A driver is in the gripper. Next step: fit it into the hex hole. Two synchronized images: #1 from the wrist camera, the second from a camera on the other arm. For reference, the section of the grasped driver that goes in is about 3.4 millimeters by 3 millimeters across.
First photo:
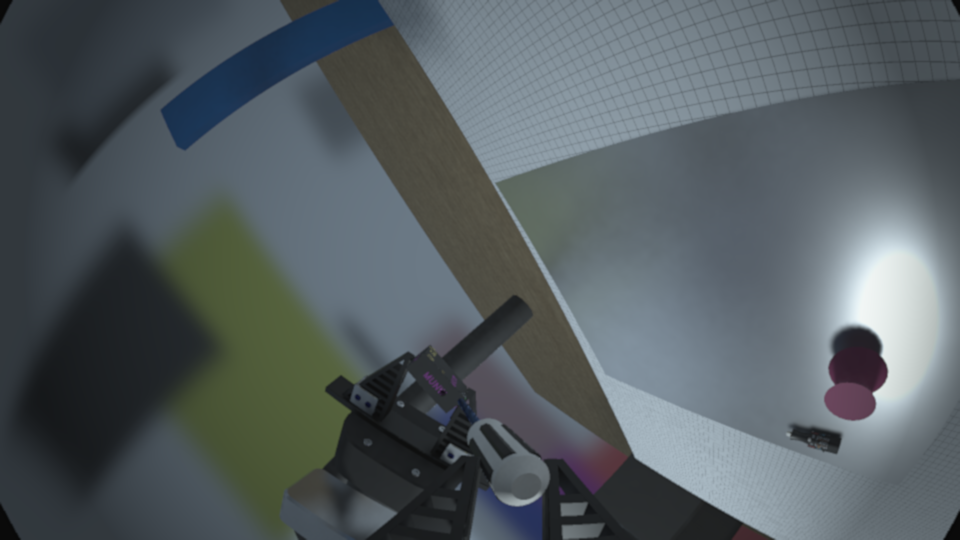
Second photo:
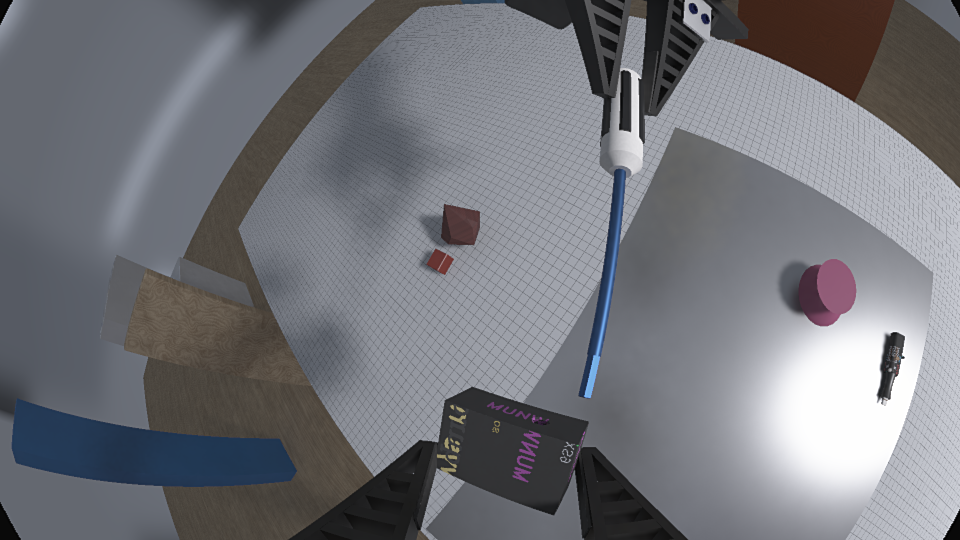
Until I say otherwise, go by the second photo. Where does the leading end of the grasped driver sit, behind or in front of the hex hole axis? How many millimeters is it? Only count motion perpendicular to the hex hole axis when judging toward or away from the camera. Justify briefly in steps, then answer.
The second photo: tip at [584, 397], hex hole at [540, 420]
The first photo: tip at [460, 400], hex hole at [442, 392]
Let g be the gap along the axis, d the offset away from the second photo's camera, and s the offset to the right in the second photo
s ≈ 8.4 mm
In the second photo it looks 7.3 mm out along the axis: 0.91 g + 0.41 d - 0.02 s = 7.3
In the first photo it looks 1.5 mm out along the axis: 0.36 g - 0.83 d + 0.41 s = 1.5
Solving: g = 6.0 mm, d = 4.9 mm
=> 4.9 mm behind

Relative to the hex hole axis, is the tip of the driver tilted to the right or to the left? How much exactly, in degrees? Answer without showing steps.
0°

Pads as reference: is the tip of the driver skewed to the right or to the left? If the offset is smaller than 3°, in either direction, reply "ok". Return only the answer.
Left

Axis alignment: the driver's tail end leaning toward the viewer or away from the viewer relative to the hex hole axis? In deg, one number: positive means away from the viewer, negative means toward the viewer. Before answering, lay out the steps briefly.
If it were straight, the driver would be seen about 71° from end-on
It's seen about 86° from end-on
Its tail end leans 86 - 71 = 15° away from the viewer, so its tip points toward the viewer
=> 15
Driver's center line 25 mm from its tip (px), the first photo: [468, 411]
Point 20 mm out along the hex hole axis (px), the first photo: [438, 407]
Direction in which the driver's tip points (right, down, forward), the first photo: [-0.19, 0.22, 0.96]
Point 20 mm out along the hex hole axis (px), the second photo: [559, 336]
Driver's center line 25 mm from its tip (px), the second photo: [605, 294]
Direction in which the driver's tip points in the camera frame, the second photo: [-0.25, 0.94, -0.25]
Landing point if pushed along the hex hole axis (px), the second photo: [578, 420]
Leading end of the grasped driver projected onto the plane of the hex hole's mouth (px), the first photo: [461, 396]
